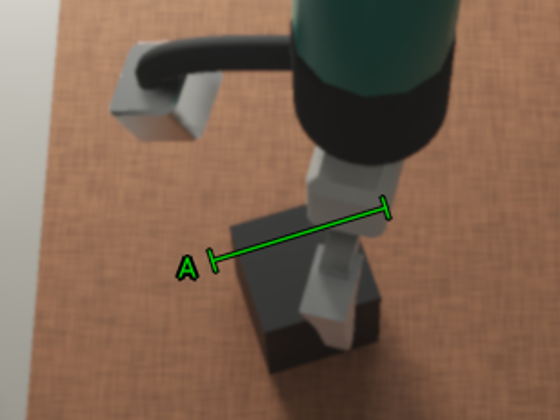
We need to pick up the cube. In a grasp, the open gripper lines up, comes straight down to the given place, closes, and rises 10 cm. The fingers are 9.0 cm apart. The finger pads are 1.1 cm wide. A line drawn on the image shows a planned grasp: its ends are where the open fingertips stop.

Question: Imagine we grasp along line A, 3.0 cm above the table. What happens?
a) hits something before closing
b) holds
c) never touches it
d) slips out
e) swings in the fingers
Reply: b
